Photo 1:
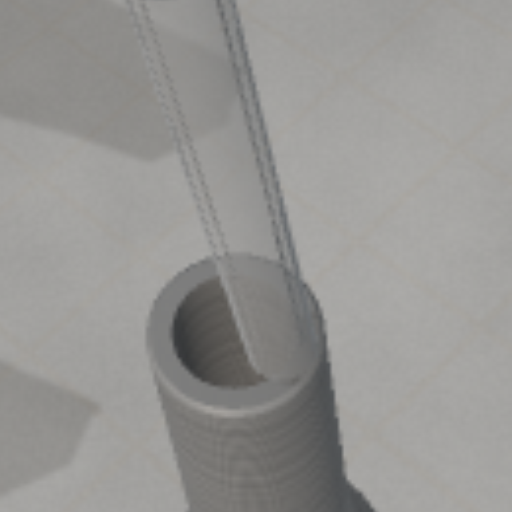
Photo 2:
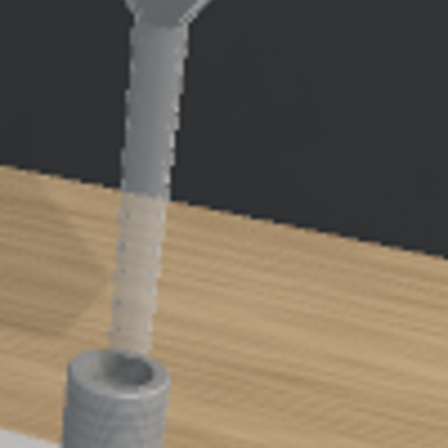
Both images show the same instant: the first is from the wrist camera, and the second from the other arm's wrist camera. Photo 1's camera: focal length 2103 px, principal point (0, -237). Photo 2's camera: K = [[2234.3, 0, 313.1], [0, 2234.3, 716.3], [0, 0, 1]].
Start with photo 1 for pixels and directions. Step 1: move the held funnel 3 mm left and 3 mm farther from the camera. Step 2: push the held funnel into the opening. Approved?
No. Swing the held funnel's rear end 3° right and 2° closer to the camera, pivoting on its leading end. Then make that move, and push it straight in.
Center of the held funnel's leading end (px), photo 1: (282, 348)
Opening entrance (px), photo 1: (234, 330)
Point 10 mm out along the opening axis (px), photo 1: (219, 257)
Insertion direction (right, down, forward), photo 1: [0.18, 0.68, 0.71]
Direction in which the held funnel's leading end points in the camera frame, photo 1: [0.24, 0.70, 0.67]
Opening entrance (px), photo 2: (119, 370)
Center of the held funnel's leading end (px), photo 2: (129, 347)
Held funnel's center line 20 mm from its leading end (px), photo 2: (143, 200)
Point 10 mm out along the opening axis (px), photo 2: (126, 296)
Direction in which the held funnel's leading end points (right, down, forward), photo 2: [-0.14, 0.76, 0.63]
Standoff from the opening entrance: 1 mm
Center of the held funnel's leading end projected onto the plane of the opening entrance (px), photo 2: (128, 357)
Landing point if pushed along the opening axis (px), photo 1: (284, 357)
